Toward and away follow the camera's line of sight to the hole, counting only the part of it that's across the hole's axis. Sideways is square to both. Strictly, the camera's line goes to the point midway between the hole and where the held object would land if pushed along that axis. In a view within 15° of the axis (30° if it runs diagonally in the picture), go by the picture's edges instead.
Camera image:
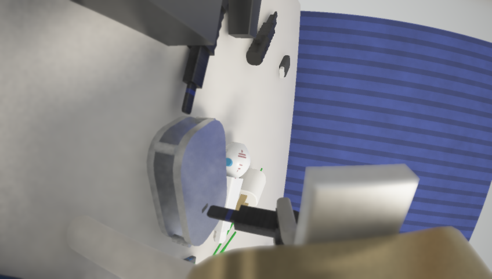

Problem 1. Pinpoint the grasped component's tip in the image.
[208, 210]
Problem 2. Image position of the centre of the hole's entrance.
[204, 208]
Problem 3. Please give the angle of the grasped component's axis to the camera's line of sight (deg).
69 degrees
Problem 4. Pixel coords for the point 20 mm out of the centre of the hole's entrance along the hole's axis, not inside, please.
[237, 216]
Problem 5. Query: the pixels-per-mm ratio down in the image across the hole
1.7
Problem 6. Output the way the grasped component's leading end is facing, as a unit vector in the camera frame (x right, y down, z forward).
[-0.95, -0.12, 0.28]
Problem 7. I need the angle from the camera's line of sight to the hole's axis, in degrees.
66 degrees
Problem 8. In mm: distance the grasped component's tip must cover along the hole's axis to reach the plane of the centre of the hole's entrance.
8 mm
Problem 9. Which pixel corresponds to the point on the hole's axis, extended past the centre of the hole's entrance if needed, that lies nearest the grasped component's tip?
[217, 211]
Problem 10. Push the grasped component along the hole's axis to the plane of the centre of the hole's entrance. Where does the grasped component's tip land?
[196, 207]
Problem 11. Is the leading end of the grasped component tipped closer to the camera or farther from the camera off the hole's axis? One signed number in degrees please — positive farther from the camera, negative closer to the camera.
-2
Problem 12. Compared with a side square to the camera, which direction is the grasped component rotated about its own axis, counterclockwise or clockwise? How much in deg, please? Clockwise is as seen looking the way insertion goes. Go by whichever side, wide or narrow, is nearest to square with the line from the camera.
Unclear from this view: probably between 53 degrees clockwise and 19 degrees clockwise. I'd look again from closer, or from another side.
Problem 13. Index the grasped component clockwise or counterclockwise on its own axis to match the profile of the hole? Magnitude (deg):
Can't tell exactly from this view: somewhere between 26 degrees clockwise and 8 degrees counterclockwise. I'd look again from closer, or from another side.
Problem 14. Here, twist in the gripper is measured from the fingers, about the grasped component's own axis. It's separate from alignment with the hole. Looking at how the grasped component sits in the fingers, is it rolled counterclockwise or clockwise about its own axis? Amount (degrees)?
Unclear from this view: somewhere between 14 degrees clockwise and 20 degrees counterclockwise. I'd look again from closer, or from another side.
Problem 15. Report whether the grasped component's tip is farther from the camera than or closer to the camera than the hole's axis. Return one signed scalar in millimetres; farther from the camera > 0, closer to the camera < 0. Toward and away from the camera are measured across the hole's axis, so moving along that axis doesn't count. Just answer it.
-12
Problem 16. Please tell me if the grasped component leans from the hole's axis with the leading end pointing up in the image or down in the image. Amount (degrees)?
Down, 2 degrees
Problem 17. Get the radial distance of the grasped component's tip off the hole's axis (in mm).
12 mm
